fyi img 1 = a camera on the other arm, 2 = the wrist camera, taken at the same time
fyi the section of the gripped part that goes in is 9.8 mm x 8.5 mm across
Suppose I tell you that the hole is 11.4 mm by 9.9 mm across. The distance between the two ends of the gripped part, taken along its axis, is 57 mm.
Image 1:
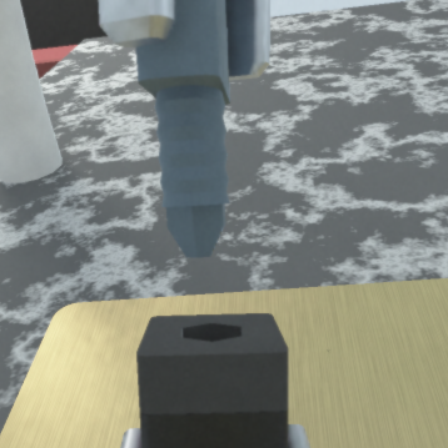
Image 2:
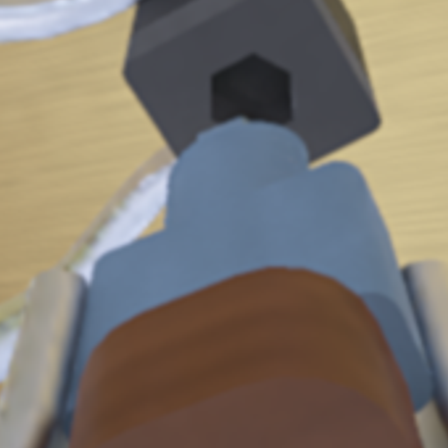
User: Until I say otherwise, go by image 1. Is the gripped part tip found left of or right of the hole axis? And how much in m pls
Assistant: 0.0017 m left

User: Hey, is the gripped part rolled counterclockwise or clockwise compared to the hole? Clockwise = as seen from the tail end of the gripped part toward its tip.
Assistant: clockwise
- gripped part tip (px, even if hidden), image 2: [235, 141]
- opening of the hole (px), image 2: [252, 97]
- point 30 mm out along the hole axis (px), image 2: [258, 234]

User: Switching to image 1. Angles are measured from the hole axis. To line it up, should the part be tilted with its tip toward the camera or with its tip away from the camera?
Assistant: Tilt it 2.0° with its tip away from the camera.
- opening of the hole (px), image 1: [211, 331]
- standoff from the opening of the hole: 0.0127 m
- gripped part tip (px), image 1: [199, 256]
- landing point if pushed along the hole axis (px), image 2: [235, 91]
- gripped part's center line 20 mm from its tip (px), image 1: [191, 123]
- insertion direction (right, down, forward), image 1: [0.02, 0.98, 0.21]
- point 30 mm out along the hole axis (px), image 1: [207, 141]
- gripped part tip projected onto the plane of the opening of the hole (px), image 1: [201, 334]
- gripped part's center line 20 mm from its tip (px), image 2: [239, 234]

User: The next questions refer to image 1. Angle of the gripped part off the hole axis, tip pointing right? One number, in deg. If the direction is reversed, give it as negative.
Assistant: 1.7

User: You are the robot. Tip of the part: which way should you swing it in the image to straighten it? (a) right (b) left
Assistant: b

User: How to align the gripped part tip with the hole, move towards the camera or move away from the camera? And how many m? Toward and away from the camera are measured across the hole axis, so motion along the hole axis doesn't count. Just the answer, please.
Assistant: 0.0014 m away

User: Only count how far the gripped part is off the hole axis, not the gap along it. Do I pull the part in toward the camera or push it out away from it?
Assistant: Push it out away from the camera, 1.4 mm.

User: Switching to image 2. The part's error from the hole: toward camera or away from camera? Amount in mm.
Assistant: Toward camera, 0.8 mm.

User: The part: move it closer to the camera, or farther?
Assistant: Farther

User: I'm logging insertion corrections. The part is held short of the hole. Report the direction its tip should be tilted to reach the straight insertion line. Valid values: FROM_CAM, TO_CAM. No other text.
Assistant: TO_CAM
